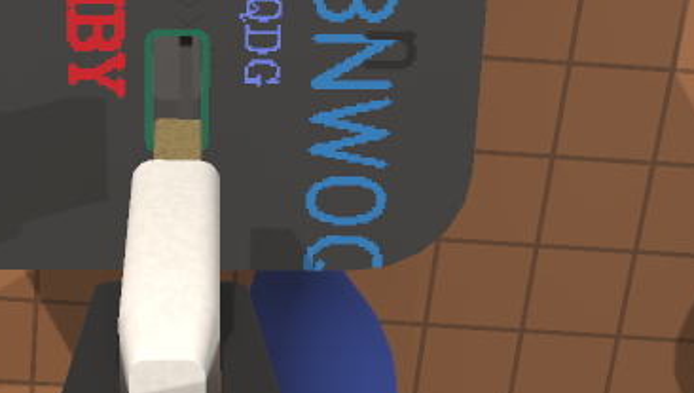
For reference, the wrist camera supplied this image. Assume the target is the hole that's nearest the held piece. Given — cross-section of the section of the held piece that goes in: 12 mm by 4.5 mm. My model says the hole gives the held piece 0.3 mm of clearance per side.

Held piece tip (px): (178, 172)
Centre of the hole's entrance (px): (177, 92)
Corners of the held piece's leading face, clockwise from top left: (156, 117), (201, 118), (201, 226), (156, 225)
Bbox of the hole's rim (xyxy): [152, 36, 202, 146]
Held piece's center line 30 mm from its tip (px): (171, 332)
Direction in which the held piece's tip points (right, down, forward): [0.02, -0.43, 0.90]
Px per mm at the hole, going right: 9.6
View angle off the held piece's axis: 27°
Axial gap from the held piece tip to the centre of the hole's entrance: 11.2 mm
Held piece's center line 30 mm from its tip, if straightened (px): (179, 332)
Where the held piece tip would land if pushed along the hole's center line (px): (178, 124)

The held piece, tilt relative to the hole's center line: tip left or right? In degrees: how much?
Right, 1°

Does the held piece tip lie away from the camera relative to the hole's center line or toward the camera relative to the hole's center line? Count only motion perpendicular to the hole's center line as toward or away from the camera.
Away

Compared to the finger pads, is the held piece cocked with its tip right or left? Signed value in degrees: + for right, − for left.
1

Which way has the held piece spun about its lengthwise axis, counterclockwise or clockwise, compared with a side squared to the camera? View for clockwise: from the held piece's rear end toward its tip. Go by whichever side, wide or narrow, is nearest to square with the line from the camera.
Counterclockwise

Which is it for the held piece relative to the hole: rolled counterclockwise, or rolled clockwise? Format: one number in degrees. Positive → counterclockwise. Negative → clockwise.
0
